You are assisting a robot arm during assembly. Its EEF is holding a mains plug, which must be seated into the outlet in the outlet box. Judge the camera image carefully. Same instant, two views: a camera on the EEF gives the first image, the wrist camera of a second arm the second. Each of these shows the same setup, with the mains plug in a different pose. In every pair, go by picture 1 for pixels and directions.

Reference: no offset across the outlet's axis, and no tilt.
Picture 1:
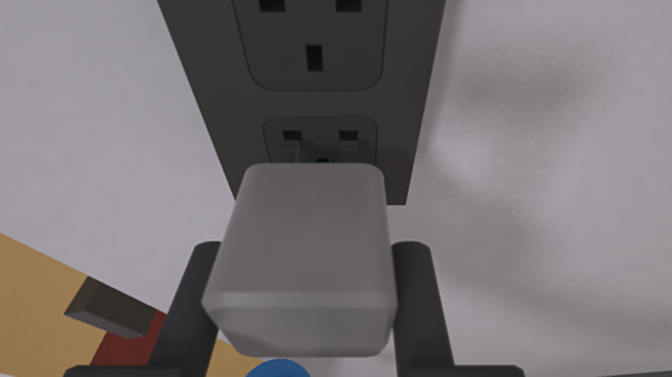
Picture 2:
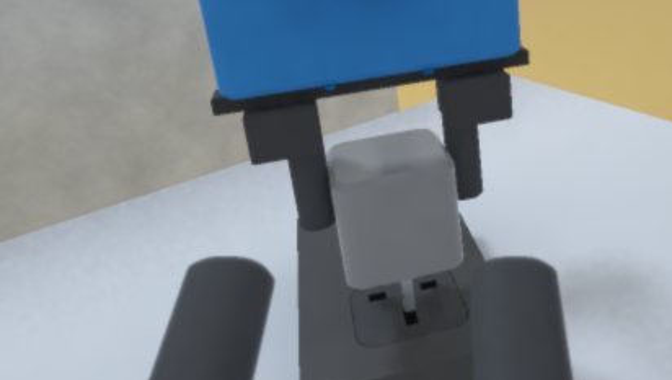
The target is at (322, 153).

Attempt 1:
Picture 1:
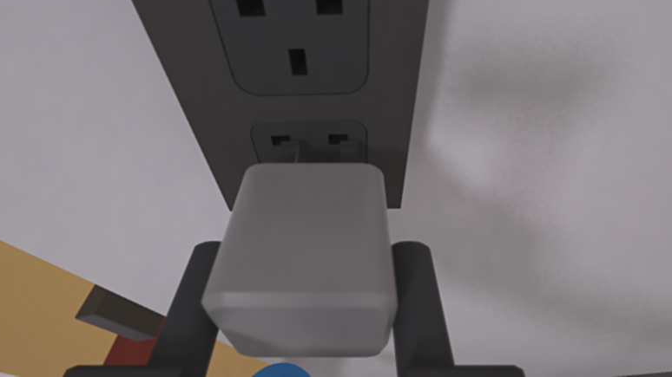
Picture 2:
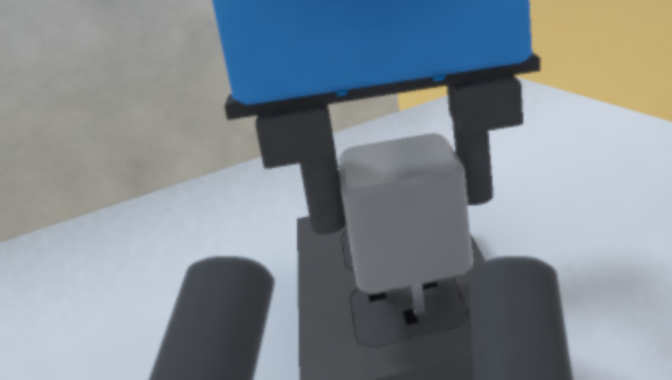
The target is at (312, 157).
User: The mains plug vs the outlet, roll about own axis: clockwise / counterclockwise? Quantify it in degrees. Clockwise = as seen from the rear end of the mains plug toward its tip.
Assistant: 2° clockwise

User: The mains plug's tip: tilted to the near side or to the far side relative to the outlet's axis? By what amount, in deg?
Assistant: 0°
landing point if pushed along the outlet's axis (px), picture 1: (321, 157)

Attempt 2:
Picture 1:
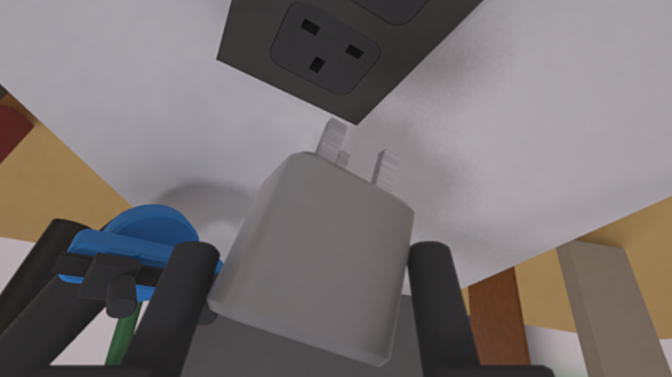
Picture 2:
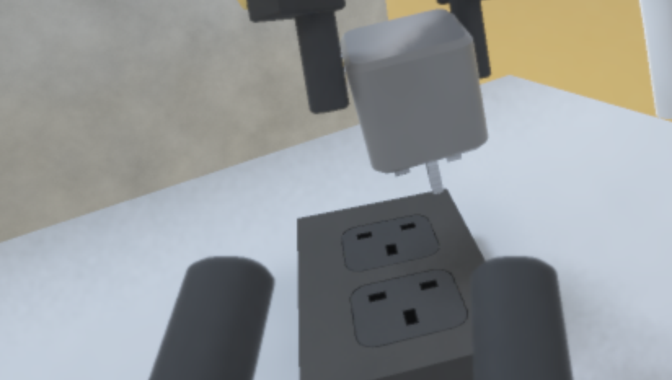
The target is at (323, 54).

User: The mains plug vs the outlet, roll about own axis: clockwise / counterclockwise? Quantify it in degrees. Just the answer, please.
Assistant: 1° clockwise

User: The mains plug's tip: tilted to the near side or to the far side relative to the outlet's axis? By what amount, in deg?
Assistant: 4° to the near side
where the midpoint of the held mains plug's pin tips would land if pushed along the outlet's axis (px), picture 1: (364, 61)

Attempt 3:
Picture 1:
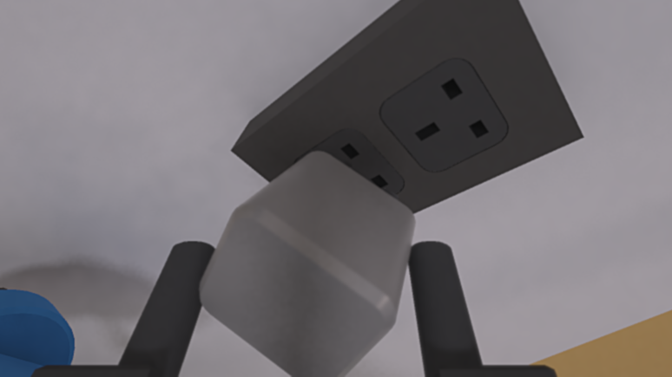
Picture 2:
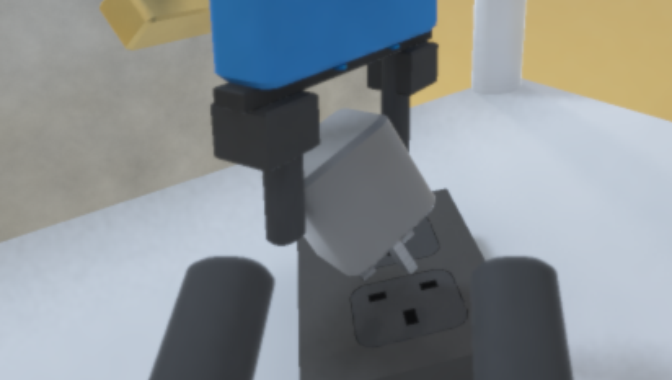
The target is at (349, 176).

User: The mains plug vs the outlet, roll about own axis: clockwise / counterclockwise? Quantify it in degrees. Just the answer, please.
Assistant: 24° counterclockwise

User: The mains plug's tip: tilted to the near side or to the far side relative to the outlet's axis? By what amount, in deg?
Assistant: 17° to the far side
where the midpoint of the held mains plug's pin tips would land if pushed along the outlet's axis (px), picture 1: (357, 170)

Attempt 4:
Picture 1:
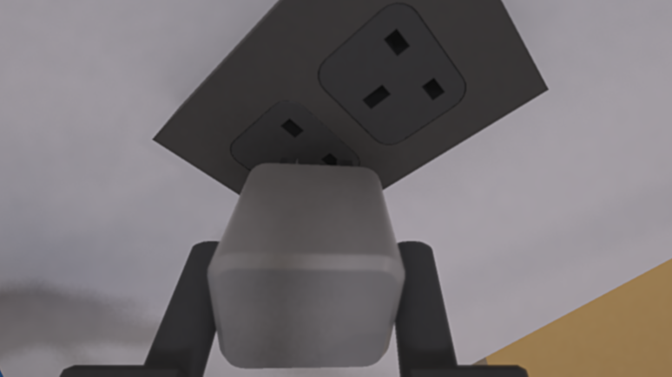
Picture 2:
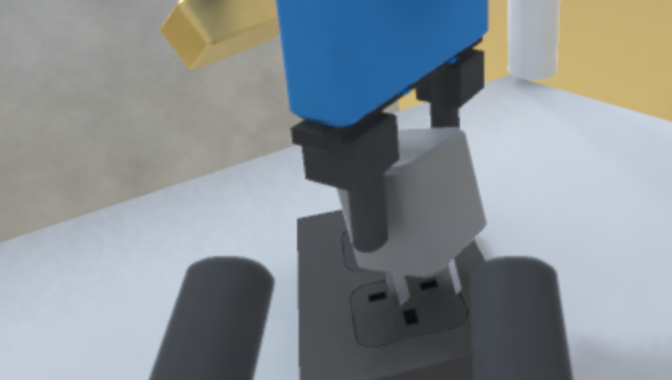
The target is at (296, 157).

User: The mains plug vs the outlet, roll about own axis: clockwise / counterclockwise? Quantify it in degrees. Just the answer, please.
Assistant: 44° counterclockwise

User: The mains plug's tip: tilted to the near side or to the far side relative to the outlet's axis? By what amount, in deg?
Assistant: 11° to the far side
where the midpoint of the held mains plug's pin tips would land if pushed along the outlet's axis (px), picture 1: (316, 175)

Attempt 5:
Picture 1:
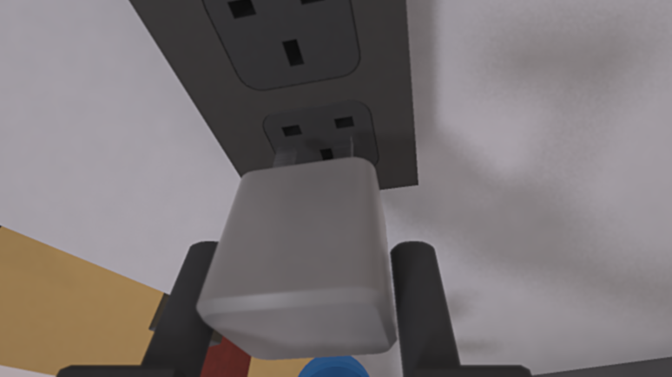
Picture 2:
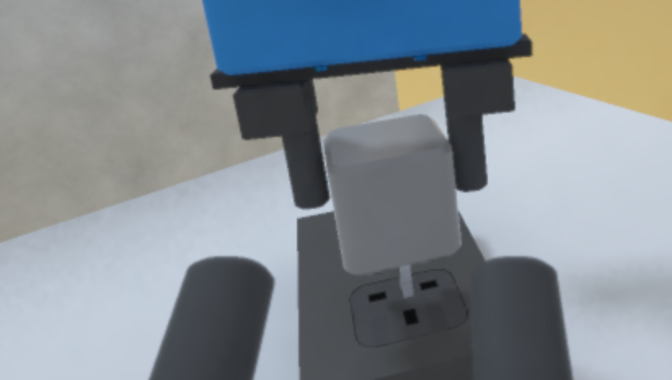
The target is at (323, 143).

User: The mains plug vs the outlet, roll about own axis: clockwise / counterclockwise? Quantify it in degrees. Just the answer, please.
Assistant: 0°

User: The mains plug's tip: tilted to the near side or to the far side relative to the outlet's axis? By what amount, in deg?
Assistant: 0°
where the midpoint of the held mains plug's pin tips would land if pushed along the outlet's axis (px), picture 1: (323, 143)
